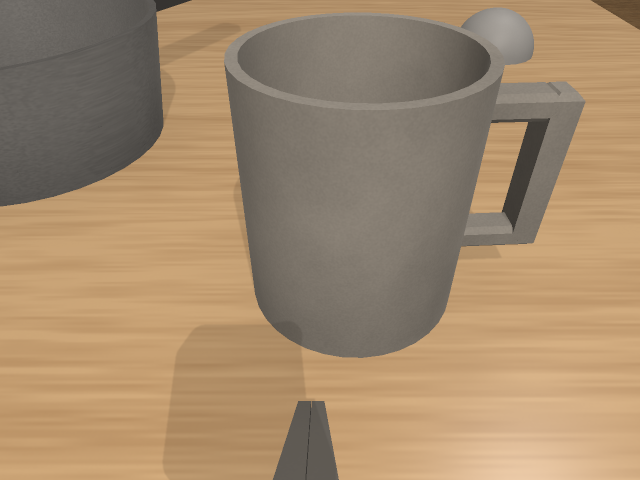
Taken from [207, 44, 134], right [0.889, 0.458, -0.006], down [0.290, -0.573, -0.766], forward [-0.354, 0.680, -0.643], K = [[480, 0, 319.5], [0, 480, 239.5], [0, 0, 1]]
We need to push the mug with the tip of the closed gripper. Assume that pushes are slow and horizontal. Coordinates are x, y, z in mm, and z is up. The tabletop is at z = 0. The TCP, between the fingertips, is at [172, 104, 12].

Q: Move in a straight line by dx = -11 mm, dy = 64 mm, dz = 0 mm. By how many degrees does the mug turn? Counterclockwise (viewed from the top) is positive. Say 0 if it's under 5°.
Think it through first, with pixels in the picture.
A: The push goes from [311, 416] to [366, 263].
In the picture, it goes mostly up.
The center of mass is at [372, 199]. Projected to the push's height, it's at [368, 255].
The push's line passes through the center of mass.
Pushing up, through the center of mass, slides it with almost no turn.
Answer: 0

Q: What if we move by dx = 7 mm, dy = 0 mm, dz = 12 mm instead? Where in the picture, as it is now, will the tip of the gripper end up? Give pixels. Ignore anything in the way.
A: [336, 404]
